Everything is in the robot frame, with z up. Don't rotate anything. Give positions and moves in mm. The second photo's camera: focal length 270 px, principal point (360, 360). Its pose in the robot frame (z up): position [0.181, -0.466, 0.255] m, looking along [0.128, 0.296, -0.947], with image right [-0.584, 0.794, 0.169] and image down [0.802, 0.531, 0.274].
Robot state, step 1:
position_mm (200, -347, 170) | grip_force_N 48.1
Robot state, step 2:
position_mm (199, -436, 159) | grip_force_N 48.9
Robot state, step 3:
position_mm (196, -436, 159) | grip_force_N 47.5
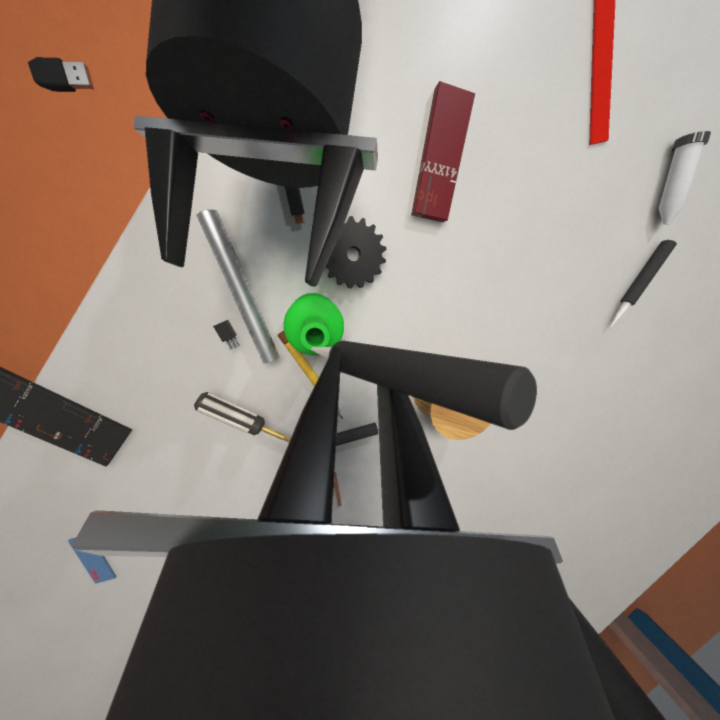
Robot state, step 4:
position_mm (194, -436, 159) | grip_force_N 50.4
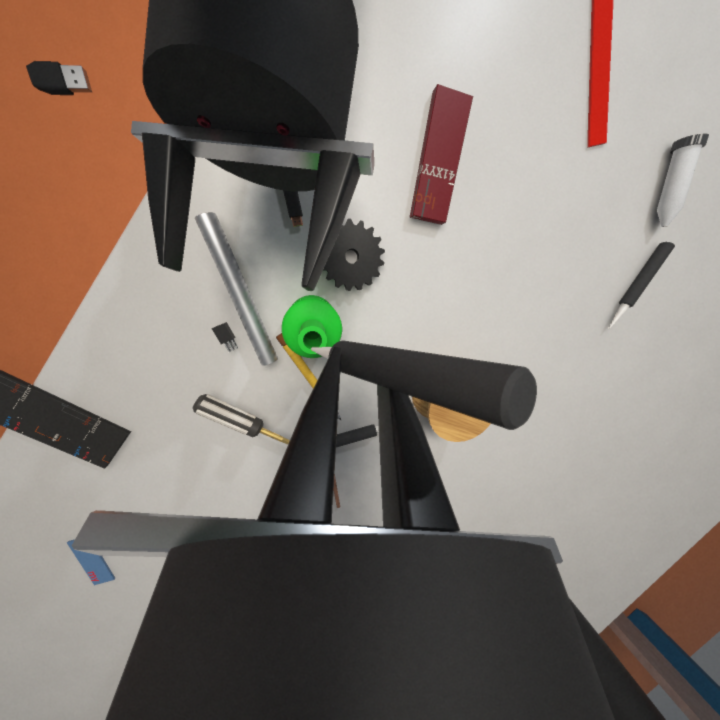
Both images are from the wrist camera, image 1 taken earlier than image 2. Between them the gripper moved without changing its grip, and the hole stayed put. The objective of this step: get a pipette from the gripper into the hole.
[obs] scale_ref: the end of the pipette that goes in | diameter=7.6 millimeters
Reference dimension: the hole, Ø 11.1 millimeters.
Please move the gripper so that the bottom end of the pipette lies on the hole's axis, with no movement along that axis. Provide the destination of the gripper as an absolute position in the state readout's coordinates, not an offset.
(195, -435, 159)

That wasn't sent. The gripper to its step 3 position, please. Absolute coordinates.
(196, -436, 159)

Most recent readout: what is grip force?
50.4 N

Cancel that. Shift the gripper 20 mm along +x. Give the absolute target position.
(214, -436, 159)
